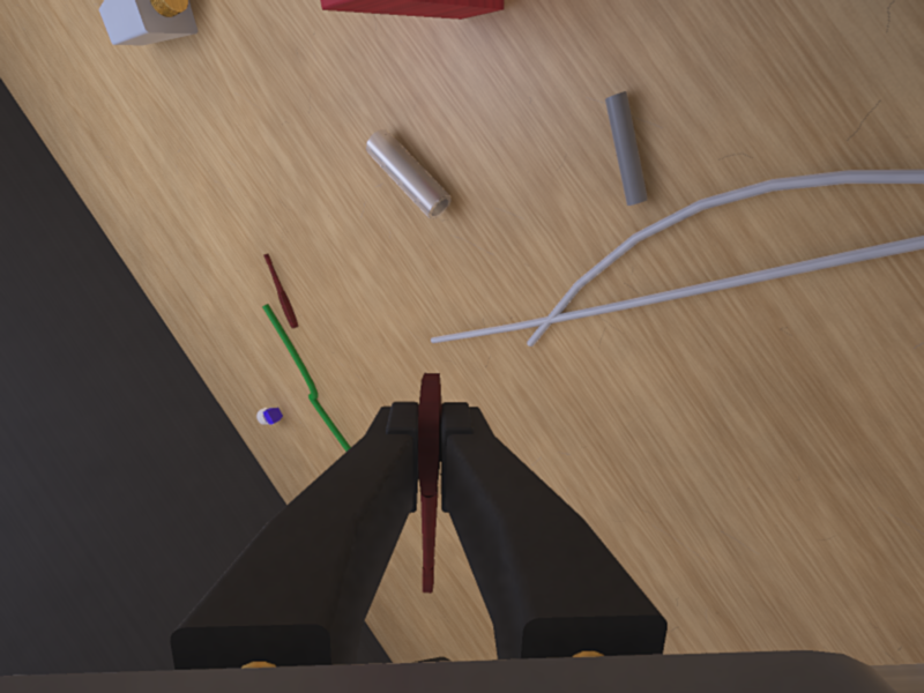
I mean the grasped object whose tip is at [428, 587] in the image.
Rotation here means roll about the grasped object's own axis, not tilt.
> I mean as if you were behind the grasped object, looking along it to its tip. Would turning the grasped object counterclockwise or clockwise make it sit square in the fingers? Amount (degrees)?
7 degrees counterclockwise
